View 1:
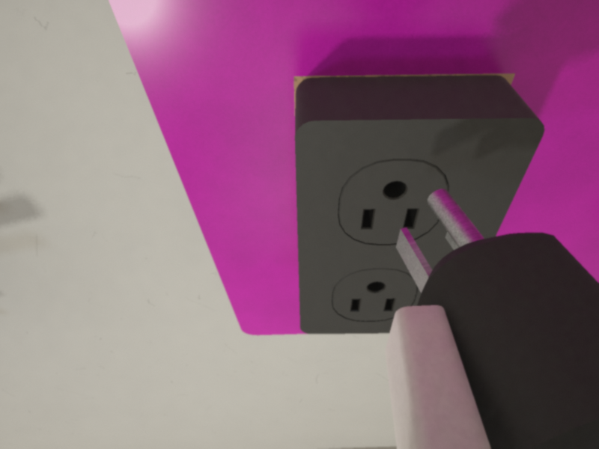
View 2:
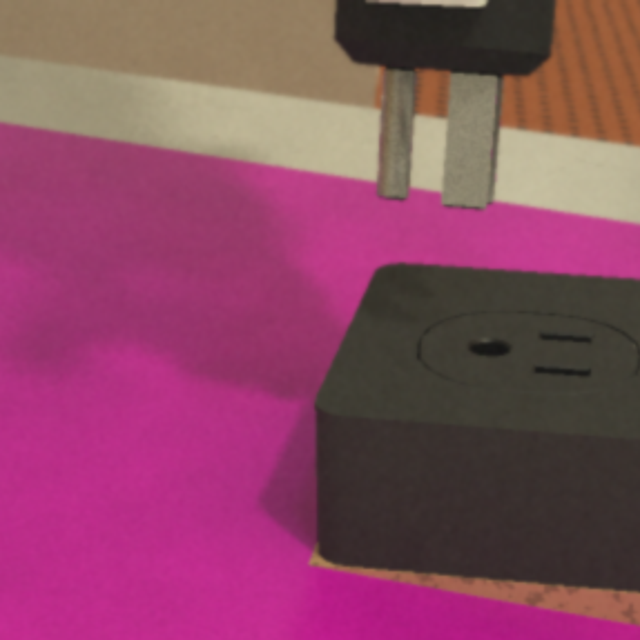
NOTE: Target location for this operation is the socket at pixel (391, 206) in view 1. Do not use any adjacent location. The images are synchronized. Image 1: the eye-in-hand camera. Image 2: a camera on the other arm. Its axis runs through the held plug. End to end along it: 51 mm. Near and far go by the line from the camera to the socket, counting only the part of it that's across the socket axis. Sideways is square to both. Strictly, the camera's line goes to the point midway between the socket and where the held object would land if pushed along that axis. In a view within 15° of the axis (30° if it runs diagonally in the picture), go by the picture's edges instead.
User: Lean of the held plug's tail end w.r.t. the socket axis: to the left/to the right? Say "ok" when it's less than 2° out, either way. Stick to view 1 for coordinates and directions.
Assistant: right
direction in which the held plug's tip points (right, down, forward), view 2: [-0.07, 0.94, 0.32]
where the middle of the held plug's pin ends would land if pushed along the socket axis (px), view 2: (429, 334)
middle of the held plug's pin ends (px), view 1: (430, 215)
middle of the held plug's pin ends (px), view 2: (432, 202)
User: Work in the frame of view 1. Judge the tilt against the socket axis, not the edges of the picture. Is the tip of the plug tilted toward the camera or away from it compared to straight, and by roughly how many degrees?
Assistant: Toward the camera, 6°
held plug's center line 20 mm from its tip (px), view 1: (479, 287)
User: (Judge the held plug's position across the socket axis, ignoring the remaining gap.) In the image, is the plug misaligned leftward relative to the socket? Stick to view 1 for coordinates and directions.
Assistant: No
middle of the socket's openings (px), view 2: (529, 350)
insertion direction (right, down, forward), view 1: [-0.01, -0.70, 0.72]
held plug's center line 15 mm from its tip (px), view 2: (440, 92)
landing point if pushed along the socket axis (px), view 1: (412, 162)
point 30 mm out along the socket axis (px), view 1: (413, 292)
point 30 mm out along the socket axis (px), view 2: (542, 146)
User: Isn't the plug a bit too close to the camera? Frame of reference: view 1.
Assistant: Yes
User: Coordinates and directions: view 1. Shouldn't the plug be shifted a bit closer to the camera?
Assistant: No
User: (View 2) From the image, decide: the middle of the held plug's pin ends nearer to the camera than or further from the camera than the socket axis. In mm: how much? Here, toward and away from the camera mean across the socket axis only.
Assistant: 4.3 mm further
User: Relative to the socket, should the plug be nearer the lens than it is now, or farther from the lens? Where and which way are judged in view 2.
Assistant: Nearer
